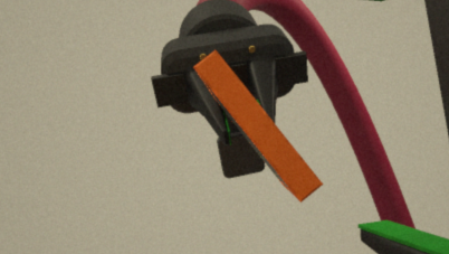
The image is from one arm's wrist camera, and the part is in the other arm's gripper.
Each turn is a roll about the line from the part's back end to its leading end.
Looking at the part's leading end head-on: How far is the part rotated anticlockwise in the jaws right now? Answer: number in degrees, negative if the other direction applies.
28
